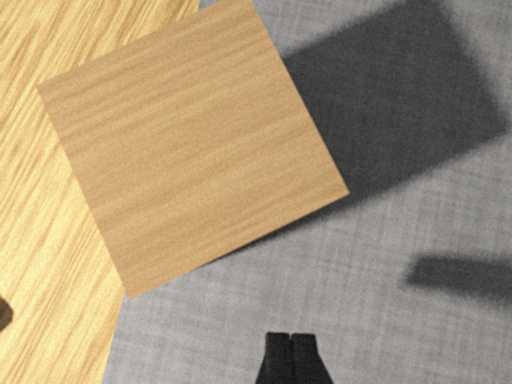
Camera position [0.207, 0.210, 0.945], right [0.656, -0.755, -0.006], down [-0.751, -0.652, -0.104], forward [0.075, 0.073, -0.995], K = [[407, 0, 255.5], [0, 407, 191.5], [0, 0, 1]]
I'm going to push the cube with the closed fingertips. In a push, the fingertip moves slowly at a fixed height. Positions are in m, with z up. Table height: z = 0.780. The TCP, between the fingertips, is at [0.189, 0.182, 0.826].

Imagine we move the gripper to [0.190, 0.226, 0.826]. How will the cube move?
It slides, and turns clockwise by about 15° (seen from above).

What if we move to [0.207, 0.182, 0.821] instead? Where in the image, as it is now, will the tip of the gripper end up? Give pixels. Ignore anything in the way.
[327, 297]

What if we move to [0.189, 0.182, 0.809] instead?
[285, 333]
